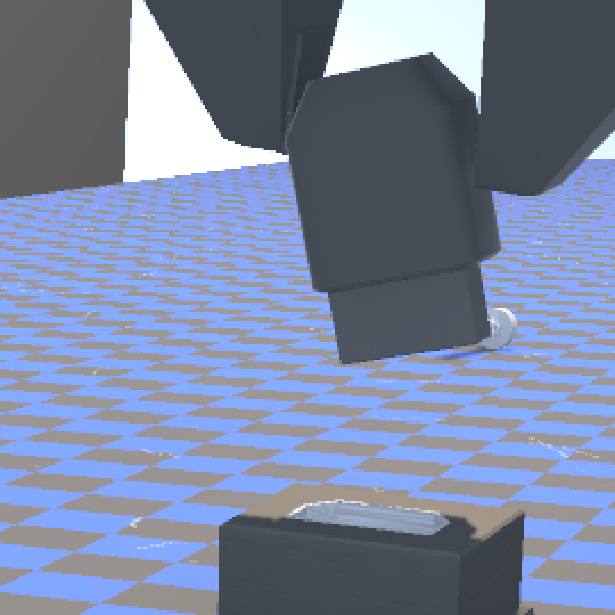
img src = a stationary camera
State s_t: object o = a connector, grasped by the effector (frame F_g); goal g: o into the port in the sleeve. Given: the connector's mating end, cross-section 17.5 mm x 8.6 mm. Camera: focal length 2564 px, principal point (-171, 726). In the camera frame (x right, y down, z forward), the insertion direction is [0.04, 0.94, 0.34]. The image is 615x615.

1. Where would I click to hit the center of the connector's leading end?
(420, 348)
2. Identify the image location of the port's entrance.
(372, 516)
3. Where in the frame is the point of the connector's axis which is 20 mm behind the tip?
(391, 186)
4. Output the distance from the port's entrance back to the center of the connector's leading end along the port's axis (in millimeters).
19
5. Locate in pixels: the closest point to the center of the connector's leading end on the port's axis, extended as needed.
(377, 362)
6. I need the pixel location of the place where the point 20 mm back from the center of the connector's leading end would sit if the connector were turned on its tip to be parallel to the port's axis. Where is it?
(427, 184)
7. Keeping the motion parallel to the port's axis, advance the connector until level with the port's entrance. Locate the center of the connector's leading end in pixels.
(414, 499)
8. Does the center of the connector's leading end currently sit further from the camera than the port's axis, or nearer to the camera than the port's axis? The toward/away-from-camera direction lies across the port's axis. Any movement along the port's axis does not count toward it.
Further
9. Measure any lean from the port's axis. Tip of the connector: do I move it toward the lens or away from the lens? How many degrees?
Away from the lens, 5°
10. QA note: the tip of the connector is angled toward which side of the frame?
Right
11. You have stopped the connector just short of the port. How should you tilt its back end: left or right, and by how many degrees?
Right, 12°
